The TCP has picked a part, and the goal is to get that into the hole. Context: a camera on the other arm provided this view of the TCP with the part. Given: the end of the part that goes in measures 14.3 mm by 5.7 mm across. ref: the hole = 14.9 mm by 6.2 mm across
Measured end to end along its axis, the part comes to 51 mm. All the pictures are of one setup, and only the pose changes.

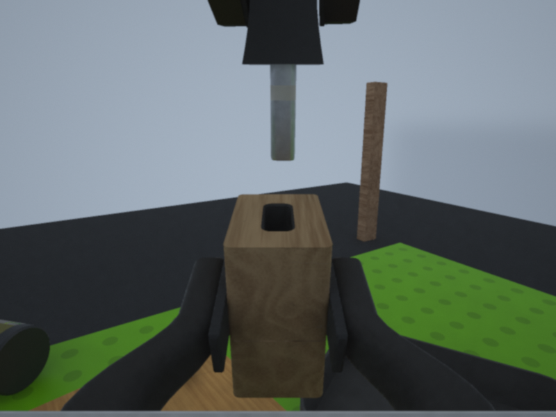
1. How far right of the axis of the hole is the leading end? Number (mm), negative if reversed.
1.3
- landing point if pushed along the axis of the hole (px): (283, 193)
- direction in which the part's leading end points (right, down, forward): [0.00, 0.93, 0.37]

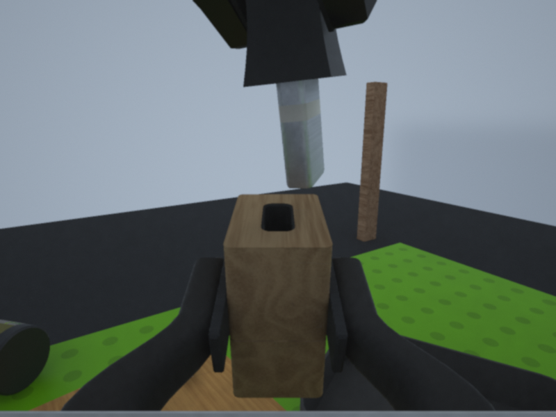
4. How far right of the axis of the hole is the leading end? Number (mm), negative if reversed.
6.3
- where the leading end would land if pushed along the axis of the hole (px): (305, 210)
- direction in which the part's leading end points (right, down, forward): [0.11, 0.94, 0.33]

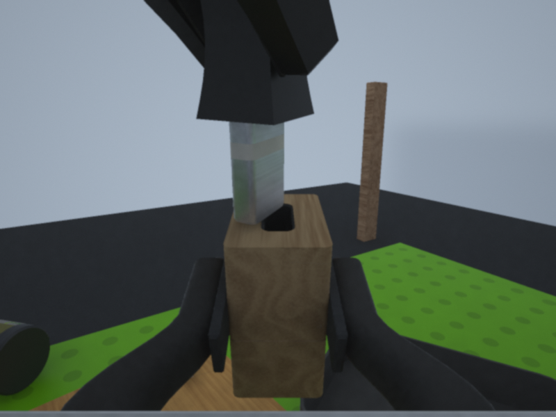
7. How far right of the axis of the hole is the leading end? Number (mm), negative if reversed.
-3.9
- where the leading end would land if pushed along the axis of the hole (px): (260, 215)
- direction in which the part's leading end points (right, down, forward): [0.00, 0.93, 0.37]

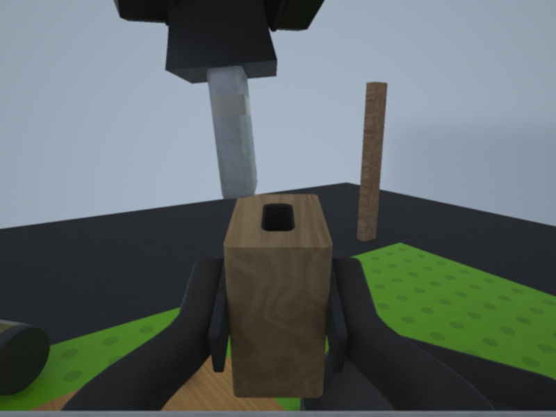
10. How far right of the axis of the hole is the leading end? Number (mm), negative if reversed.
-7.3
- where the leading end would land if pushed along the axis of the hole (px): (243, 235)
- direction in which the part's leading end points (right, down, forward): [0.08, 0.97, 0.23]

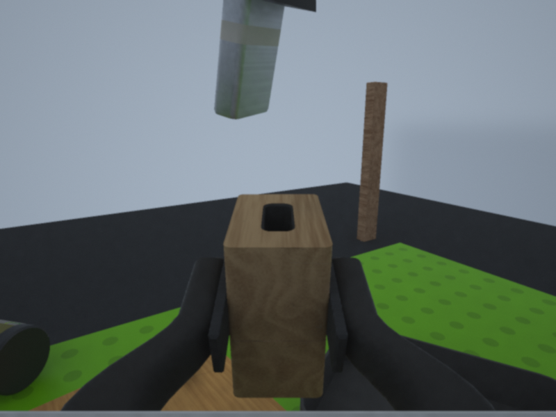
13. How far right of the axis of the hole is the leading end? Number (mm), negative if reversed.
-7.3
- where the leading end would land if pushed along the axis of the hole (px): (246, 208)
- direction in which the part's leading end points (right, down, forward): [-0.17, 0.86, 0.48]

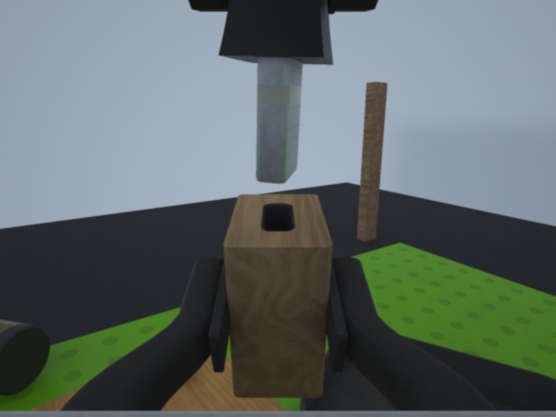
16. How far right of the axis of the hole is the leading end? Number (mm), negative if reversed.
0.0
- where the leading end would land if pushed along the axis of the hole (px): (277, 225)
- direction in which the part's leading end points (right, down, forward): [-0.03, 0.94, 0.33]

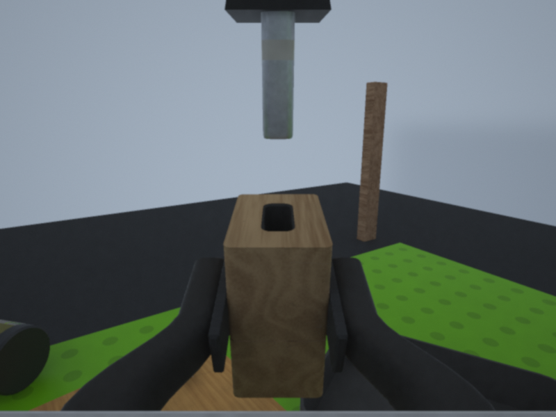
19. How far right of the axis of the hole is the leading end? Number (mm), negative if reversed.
0.0
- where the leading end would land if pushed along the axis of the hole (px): (277, 216)
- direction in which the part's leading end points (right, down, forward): [0.00, 0.93, 0.37]
